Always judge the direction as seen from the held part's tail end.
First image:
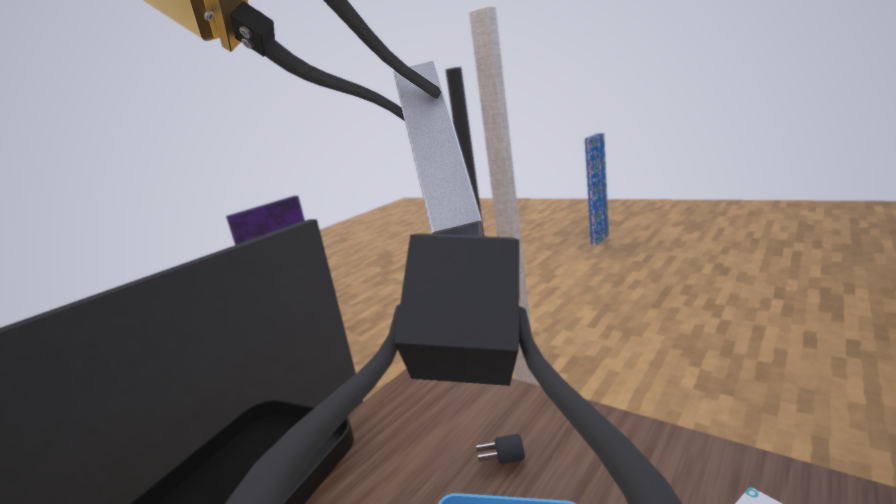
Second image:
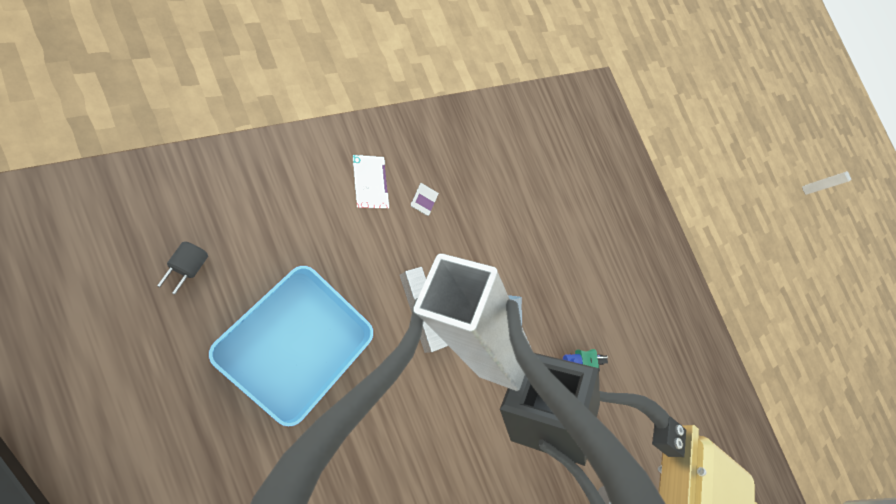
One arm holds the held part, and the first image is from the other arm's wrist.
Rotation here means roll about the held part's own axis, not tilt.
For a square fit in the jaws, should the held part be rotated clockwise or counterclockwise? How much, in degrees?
counterclockwise, 20 deg
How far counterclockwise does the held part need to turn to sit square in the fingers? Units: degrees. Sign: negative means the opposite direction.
20
